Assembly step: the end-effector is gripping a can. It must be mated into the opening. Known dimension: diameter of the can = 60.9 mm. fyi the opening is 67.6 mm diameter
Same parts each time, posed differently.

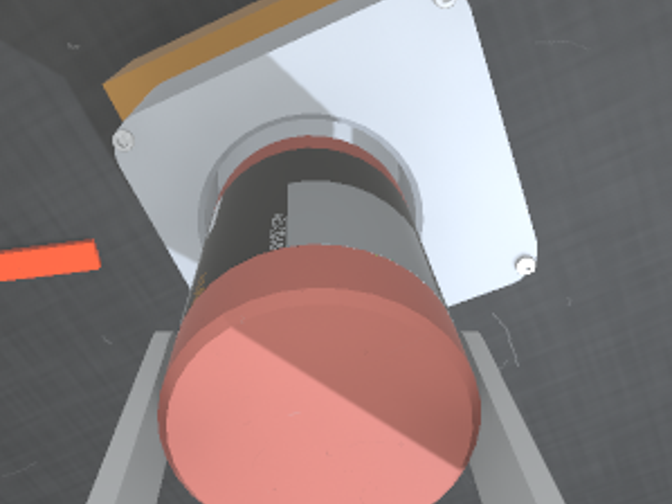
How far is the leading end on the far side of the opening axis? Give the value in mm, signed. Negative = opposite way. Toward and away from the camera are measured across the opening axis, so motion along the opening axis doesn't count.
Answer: 0.0

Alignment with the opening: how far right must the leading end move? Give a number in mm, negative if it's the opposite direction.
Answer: 0.0
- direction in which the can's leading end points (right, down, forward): [0.00, -0.48, 0.88]
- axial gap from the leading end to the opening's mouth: 1.8 mm

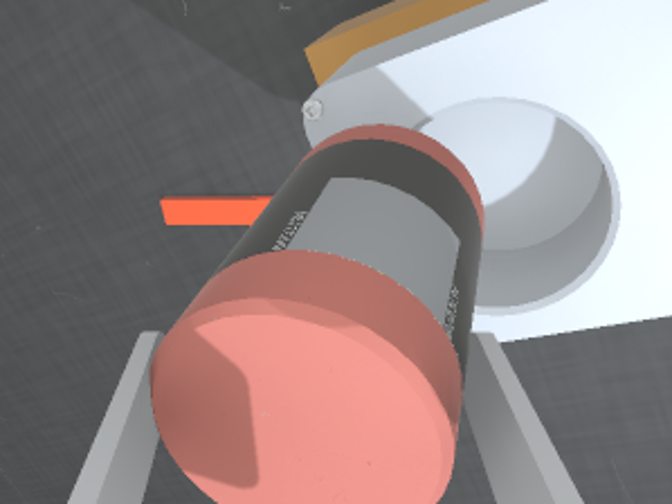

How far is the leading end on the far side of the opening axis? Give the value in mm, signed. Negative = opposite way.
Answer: +8.0

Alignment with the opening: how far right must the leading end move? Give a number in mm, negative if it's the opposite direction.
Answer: +30.4
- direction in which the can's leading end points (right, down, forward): [0.28, -0.52, 0.81]
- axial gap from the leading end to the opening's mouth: 7.1 mm
